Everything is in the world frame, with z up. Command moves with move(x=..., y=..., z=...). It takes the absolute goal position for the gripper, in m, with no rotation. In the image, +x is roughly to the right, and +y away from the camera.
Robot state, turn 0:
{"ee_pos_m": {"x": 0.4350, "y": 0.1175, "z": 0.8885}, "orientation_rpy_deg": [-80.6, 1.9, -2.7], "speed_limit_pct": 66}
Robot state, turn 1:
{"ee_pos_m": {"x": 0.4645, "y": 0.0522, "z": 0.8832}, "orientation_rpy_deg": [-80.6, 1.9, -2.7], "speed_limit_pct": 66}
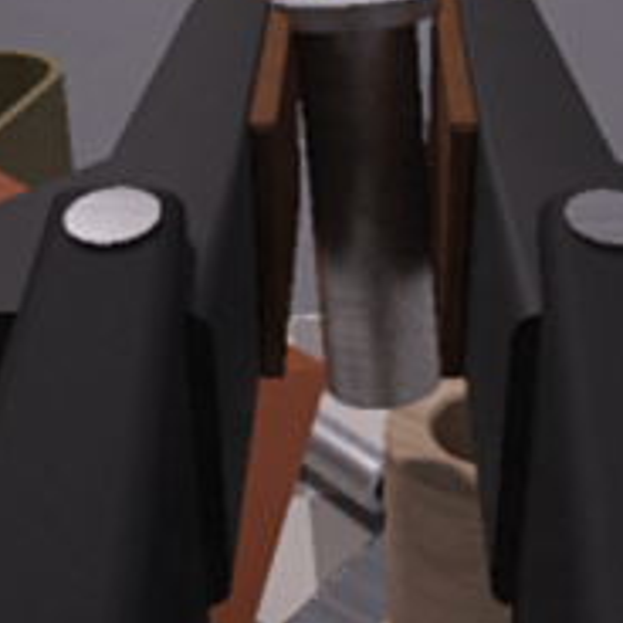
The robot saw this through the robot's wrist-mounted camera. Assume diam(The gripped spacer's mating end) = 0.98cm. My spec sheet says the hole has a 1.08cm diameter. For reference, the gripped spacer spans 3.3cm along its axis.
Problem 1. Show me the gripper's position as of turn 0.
{"x": 0.4350, "y": 0.1175, "z": 0.8885}

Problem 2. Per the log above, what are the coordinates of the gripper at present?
{"x": 0.4645, "y": 0.0522, "z": 0.8832}

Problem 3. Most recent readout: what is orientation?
[-80.6, 1.9, -2.7]

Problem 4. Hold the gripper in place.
move(x=0.4645, y=0.0522, z=0.8832)

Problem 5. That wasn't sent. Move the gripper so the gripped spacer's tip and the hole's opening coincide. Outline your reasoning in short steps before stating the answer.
Now at {"x": 0.4645, "y": 0.0522, "z": 0.8832}
Move by {"x": 0.0099, "y": 0.0056, "z": -0.0090}
x: 0.4645 + 0.0099 = 0.4744
y: 0.0522 + 0.0056 = 0.0578
z: 0.8832 - 0.0090 = 0.8742
=> move(x=0.4744, y=0.0578, z=0.8742)
